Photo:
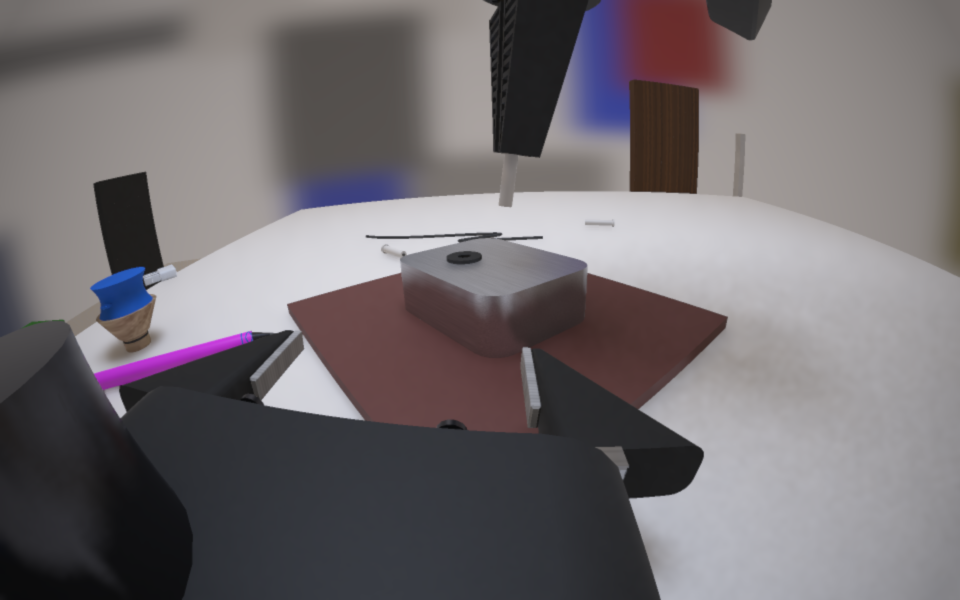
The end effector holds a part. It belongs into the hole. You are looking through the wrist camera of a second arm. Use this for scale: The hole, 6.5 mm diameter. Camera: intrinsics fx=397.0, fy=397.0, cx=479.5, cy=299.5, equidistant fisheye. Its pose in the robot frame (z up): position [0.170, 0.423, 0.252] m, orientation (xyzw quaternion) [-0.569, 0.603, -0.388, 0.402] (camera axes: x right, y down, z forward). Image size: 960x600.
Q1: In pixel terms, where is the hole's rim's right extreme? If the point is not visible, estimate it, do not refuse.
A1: (470, 255)
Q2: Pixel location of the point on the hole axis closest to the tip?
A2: (461, 203)
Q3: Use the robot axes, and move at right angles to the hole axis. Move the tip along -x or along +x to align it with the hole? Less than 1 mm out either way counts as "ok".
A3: +x
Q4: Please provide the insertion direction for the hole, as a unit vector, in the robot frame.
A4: [0.00, 0.00, -1.00]
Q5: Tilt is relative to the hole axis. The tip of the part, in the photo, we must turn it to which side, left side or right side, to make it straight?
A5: right
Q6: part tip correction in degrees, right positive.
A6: 9
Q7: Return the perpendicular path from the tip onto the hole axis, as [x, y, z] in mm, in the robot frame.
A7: [14.9, 20.3, 0.0]
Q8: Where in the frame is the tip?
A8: (505, 206)
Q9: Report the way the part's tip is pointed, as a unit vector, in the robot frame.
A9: [-0.02, 0.15, -0.99]
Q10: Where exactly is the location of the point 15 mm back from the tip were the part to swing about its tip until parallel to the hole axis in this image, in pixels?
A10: (504, 173)
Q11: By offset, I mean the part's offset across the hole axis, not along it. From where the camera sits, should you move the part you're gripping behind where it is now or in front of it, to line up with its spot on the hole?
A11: Behind
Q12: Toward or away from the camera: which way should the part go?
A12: Away from the camera
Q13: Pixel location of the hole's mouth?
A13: (464, 255)
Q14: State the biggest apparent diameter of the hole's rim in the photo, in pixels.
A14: 13
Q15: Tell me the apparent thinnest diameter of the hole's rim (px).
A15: 3
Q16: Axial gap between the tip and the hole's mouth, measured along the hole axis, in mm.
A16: 27 mm
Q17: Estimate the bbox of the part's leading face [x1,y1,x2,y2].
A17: [498, 204, 512, 207]
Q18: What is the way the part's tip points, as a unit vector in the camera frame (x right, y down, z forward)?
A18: [-0.11, 0.93, 0.35]
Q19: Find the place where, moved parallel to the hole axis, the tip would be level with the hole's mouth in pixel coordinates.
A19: (506, 262)
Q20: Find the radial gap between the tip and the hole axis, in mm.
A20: 25
